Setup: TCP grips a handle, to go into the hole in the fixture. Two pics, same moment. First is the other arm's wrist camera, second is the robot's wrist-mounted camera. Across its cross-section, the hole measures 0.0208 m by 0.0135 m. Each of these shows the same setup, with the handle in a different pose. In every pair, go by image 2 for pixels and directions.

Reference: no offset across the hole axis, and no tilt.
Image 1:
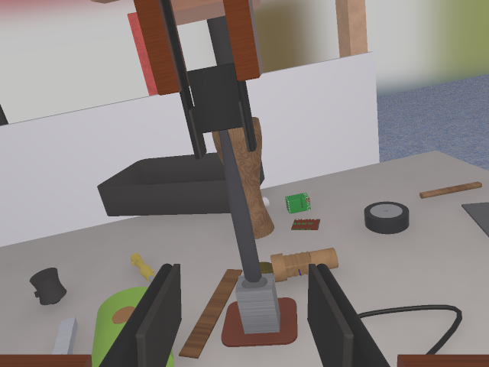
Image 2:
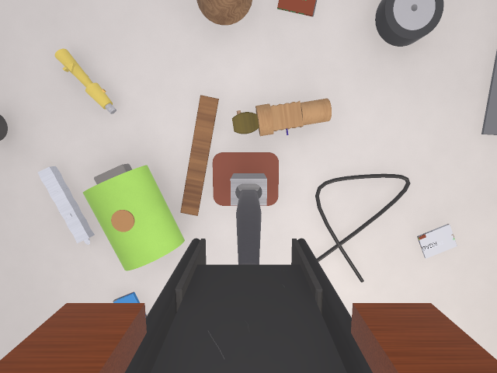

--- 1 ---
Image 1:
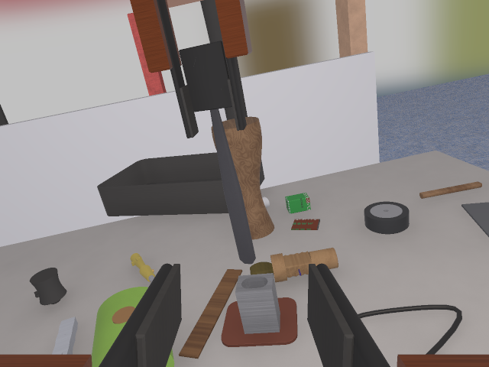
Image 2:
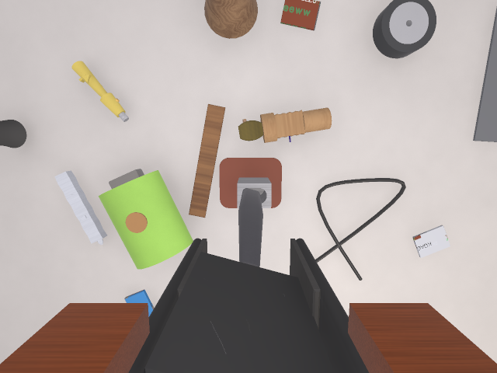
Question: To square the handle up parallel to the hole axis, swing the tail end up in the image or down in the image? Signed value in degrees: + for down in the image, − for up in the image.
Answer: 0
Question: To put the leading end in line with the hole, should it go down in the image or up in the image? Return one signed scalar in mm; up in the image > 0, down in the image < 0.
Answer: -5.7
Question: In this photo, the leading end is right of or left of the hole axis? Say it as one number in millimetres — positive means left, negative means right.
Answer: +2.7
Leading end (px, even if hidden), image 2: (251, 192)
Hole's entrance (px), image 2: (254, 195)
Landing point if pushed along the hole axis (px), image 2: (251, 189)
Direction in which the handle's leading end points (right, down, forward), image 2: [0.01, -0.14, 0.99]
